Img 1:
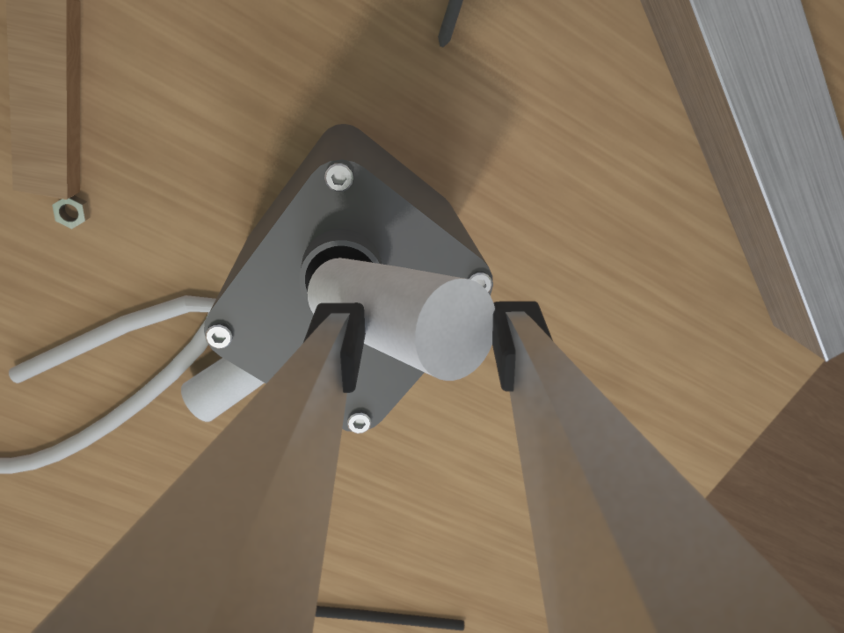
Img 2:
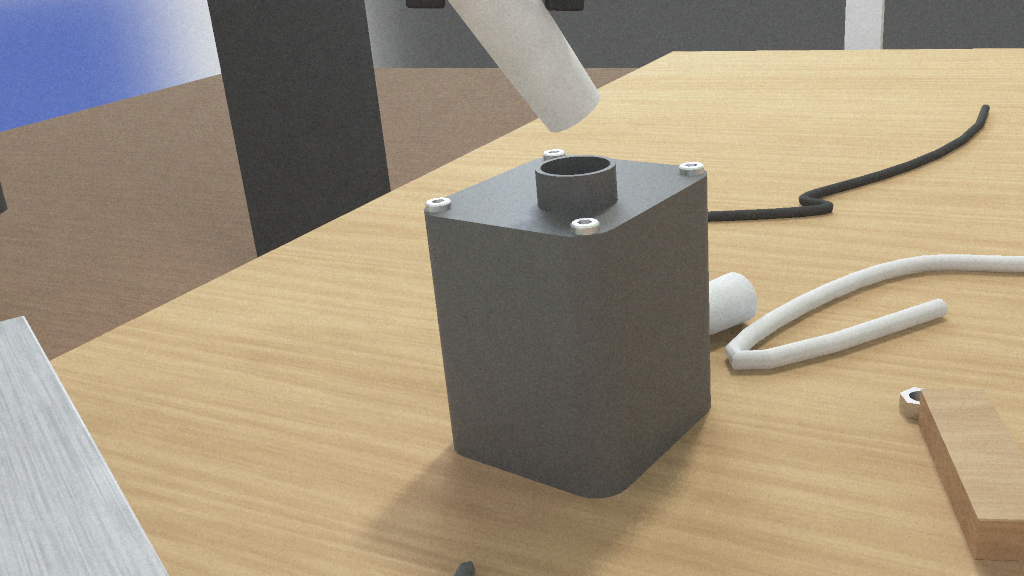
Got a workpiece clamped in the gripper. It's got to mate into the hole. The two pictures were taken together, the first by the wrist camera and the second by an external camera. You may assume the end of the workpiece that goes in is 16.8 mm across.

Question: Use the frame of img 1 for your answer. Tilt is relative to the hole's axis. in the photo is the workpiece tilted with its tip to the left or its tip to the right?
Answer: left
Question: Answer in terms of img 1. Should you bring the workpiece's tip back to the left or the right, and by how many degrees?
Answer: The right, 29°
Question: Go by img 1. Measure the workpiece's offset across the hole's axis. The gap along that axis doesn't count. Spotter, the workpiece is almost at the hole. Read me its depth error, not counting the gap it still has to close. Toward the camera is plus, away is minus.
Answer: +2.4 mm
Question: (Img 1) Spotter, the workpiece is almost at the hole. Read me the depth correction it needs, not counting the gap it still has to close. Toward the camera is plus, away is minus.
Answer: -2.4 mm
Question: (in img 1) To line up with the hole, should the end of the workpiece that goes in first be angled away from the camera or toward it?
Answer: toward
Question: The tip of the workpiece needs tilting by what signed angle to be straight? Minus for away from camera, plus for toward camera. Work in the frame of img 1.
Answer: +12°
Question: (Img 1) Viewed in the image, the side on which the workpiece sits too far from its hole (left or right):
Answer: Left
